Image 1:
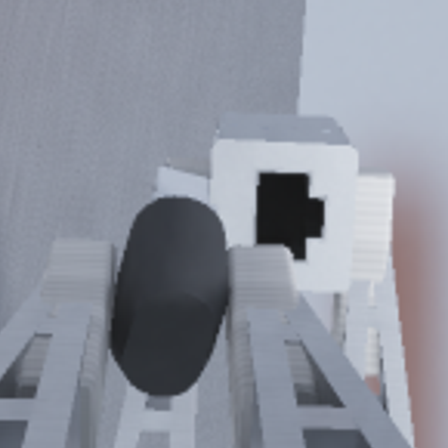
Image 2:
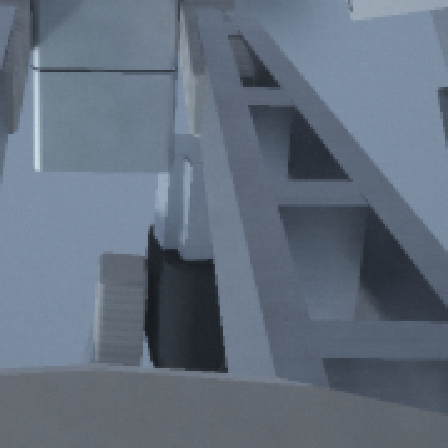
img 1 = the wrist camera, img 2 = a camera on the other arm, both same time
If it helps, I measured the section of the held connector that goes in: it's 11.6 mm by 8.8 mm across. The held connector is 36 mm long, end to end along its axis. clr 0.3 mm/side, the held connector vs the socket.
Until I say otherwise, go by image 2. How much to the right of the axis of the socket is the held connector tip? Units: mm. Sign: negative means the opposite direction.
14.6
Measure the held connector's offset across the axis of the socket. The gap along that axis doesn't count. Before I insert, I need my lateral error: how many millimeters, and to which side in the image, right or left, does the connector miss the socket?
14.6 mm, right
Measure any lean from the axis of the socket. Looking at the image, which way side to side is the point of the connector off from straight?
Right
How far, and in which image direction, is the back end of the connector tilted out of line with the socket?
3° to the left
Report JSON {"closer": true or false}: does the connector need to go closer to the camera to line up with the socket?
{"closer": true}
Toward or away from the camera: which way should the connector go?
Toward the camera
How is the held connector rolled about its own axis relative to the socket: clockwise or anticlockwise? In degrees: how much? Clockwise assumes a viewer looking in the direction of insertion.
clockwise, 14°
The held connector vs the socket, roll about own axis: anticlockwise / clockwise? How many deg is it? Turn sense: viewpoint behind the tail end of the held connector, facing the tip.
clockwise, 14°
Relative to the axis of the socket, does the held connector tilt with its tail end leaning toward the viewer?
yes
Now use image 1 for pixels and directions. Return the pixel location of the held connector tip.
(172, 210)
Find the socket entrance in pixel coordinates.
(281, 216)
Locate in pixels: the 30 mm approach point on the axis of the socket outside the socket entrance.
(289, 268)
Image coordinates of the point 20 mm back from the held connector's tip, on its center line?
(170, 277)
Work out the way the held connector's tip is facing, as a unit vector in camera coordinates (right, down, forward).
[-0.01, -0.34, 0.94]
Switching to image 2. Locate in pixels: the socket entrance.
(103, 130)
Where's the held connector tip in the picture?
(200, 148)
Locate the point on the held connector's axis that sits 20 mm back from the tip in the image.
(189, 271)
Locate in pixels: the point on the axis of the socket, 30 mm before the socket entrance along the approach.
(101, 289)
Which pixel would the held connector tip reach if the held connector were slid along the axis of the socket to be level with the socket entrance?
(201, 129)
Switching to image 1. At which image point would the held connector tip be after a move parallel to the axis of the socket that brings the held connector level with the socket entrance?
(174, 206)
